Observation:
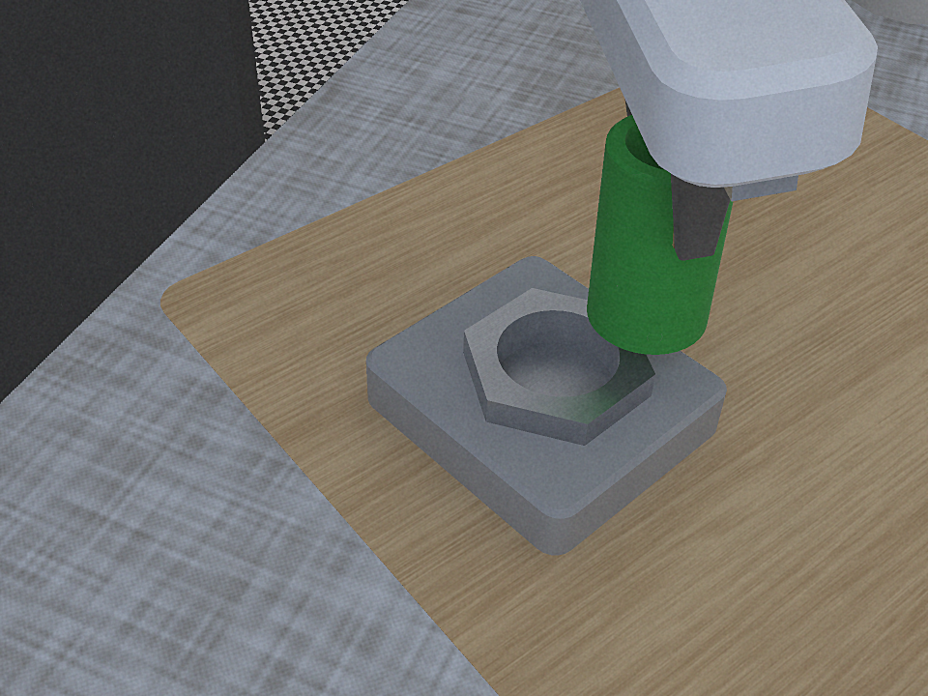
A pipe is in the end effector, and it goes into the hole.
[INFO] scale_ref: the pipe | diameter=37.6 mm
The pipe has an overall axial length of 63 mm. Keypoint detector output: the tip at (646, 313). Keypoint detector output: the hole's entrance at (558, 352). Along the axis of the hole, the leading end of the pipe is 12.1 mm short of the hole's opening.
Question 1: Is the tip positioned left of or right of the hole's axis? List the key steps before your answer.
Tip at (646, 313), hole at (558, 352)
Gap along the axis ≈ 12.1 mm
Pushed straight in, it lands at (641, 340)
Its miss has a component of 81.0 px right
Scale that way ≈ 3.17 px/mm
Offset = 81.0 / 3.17 = 25.6 mm
Answer: Right

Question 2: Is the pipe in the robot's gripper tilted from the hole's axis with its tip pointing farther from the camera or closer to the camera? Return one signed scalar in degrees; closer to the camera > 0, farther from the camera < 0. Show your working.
Tip at (646, 313)
50 mm back along its center line: (668, 181)
If it were straight, that would be at (670, 183)
The difference has a component of 1.6 px farther from the camera
At about 2.08 px/mm, that's 1.6 / 2.08 = 0.8 mm
Its upper end leans asin(0.8 / 50) = 1° that way, so its tip points closer to the camera
Answer: 1

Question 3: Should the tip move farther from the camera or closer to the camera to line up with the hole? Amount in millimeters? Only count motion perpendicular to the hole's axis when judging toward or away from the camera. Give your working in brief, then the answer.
Tip at (646, 313), hole at (558, 352)
Gap along the axis ≈ 12.1 mm
Pushed straight in, it lands at (641, 340)
Its miss has a component of 23.1 px farther from the camera
Scale that way ≈ 2.18 px/mm
Offset = 23.1 / 2.18 = 10.6 mm
Answer: Closer, 10.6 mm

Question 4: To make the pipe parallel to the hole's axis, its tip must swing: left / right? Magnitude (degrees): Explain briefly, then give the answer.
Tip at (646, 313)
50 mm back along its center line: (668, 181)
If it were straight, that would be at (670, 183)
The difference has a component of 2.4 px left
At about 3.58 px/mm, that's 2.4 / 3.58 = 0.7 mm
Its upper end leans asin(0.7 / 50) = 1° that way, so its tip points right
Answer: Left, 1°

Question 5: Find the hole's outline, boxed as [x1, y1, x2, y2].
[497, 310, 619, 396]

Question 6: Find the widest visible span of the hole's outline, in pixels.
123 px

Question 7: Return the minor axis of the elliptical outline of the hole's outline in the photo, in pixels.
85 px

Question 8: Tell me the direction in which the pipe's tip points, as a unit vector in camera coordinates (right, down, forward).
[-0.01, 0.73, 0.68]
